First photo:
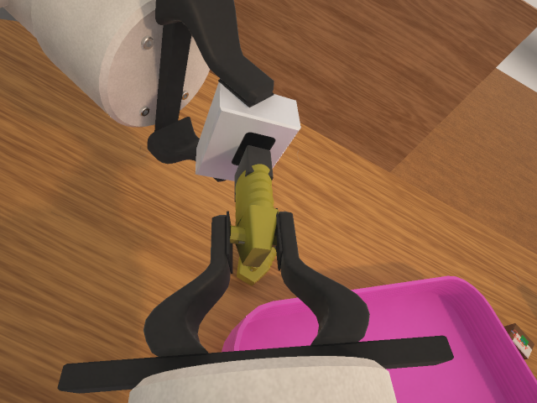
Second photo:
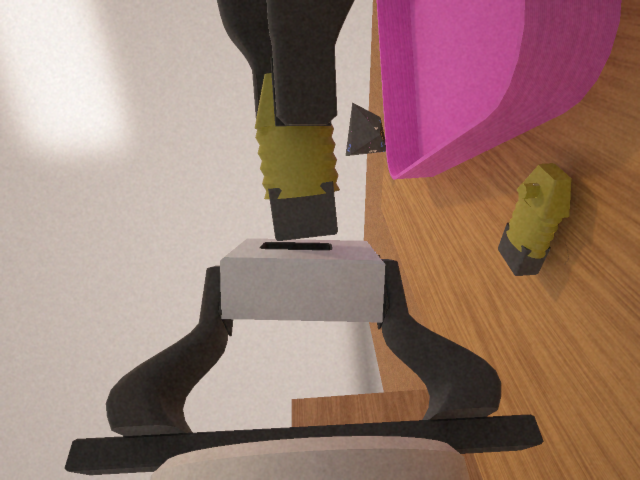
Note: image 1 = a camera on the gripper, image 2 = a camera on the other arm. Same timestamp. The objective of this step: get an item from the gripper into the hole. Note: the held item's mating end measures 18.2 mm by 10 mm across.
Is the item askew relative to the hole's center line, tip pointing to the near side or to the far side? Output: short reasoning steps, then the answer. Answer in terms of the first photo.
If it were straight, the item would be seen about 52° from end-on
It's seen about 43° from end-on
Its back end leans 52 - 43 = 9° to the near side, so its tip points to the far side
Answer: Far side

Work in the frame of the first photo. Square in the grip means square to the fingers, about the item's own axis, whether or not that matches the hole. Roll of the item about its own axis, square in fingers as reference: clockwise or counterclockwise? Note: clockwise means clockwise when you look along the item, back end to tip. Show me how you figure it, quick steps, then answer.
Across its tip, its midline runs from (240, 160) to (262, 165)
Square in the fingers, that would run from (240, 163) to (263, 162)
So it's rolled about 21° clockwise
Answer: Clockwise

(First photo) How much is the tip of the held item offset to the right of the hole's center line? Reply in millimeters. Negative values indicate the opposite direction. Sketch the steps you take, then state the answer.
Tip at (251, 162), hole at (252, 151)
Gap along the axis ≈ 3.4 mm
Pushed straight in, it lands at (251, 156)
Its miss has a component of 1.5 px left
Scale that way ≈ 2.4 px/mm
Offset = 1.5 / 2.4 = 0.6 mm
Answer: -0.6

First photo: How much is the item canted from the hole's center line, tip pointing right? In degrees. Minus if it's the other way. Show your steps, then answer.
Tip at (251, 162)
30 mm back along its center line: (254, 221)
If it were straight, that would be at (255, 227)
The difference has a component of 0.8 px left
At about 2.77 px/mm, that's 0.8 / 2.77 = 0.3 mm
Its back end leans asin(0.3 / 30) = 1° that way, so its tip points right
Answer: 1

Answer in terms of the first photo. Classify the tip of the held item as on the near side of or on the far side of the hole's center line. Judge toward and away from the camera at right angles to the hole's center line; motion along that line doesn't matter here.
Far side

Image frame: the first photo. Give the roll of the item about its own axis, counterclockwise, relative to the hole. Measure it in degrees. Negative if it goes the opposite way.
2

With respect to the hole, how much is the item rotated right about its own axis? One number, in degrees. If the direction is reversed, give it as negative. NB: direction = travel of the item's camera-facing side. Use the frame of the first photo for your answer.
-2
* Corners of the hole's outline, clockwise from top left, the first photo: (247, 132), (275, 139), (257, 168), (231, 163)
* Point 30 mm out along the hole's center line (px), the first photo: (256, 215)
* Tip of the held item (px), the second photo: (307, 234)
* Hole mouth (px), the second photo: (296, 245)
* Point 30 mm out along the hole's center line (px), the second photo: (298, 142)
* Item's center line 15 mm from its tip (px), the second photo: (300, 184)
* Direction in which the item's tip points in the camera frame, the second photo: [0.11, 0.97, 0.23]
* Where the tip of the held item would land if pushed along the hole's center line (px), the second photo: (306, 245)
